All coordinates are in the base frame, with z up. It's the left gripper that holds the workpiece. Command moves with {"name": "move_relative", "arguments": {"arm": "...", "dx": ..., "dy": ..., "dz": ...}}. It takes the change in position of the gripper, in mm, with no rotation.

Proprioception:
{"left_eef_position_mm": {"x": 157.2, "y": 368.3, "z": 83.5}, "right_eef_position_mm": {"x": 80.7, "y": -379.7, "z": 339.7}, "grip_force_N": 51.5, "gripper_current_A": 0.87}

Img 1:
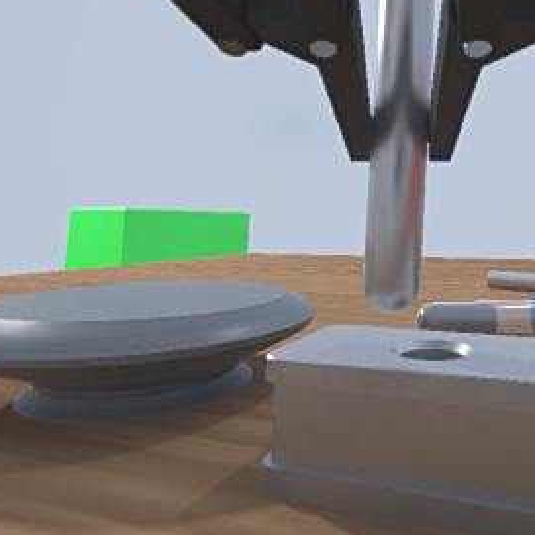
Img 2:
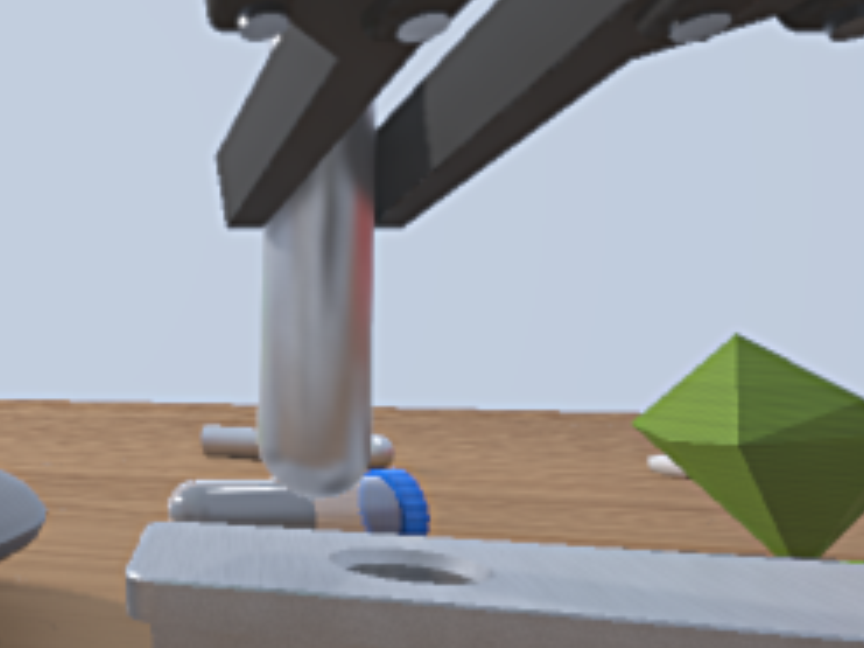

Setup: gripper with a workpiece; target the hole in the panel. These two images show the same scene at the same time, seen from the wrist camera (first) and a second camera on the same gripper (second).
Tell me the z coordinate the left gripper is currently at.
83.5 mm
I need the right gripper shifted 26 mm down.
{"name": "move_relative", "arguments": {"arm": "right", "dx": 0.0, "dy": 0.0, "dz": -26.0}}
